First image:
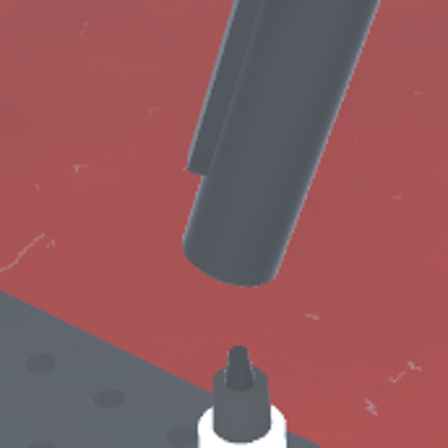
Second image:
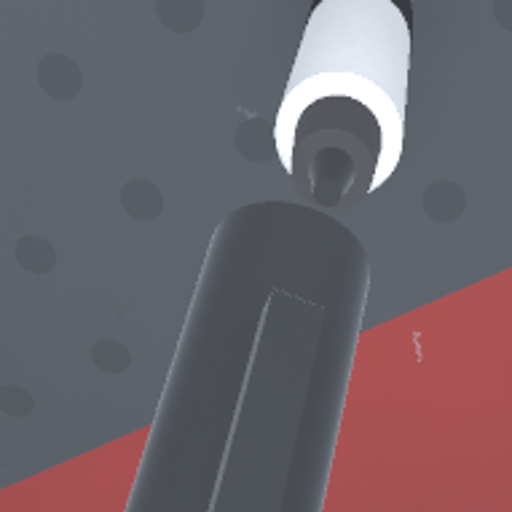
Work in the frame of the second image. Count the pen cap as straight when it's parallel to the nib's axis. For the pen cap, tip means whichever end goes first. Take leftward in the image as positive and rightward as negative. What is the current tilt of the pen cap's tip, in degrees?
-2°
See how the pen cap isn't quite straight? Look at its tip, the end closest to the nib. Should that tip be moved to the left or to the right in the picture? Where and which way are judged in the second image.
Left
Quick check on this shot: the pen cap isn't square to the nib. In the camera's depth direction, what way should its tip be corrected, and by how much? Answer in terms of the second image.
Away from the camera, 19°
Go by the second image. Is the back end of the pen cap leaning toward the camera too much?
No
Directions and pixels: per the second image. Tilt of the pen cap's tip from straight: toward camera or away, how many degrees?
Toward, 19°
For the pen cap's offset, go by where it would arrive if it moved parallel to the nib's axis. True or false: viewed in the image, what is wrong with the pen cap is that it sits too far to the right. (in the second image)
False
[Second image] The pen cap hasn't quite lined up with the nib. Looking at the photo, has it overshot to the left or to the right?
It has overshot to the left.
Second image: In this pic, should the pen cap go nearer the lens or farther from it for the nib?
Farther
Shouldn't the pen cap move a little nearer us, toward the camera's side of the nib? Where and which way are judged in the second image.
No
